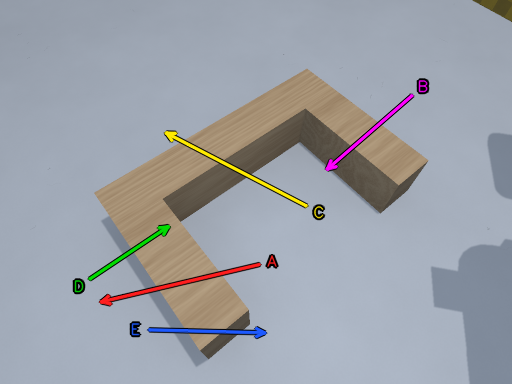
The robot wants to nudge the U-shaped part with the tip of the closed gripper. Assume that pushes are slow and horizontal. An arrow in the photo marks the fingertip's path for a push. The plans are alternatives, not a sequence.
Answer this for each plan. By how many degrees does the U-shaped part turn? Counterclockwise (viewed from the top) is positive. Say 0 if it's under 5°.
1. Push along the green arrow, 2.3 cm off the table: 0
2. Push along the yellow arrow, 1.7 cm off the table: 0
